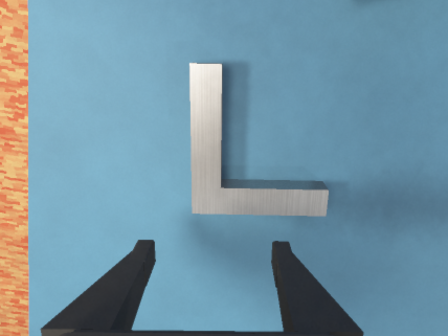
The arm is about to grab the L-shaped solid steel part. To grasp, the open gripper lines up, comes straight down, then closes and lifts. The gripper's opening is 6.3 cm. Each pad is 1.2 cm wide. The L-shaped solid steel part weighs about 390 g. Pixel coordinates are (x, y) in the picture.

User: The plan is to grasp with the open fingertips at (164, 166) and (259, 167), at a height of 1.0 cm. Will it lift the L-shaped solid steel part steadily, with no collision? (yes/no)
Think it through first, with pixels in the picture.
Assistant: Way in: clear.
The fingers overlap it by 0.5 cm from their tips.
Width at the pads: 1.9 cm
Once gripped, the pads press on it head-on.
Weight: about 390 g
Center of mass: (235, 164), 1.9 cm horizontally from the middle of where it's gripped
The pads can hold that.
Answer: yes
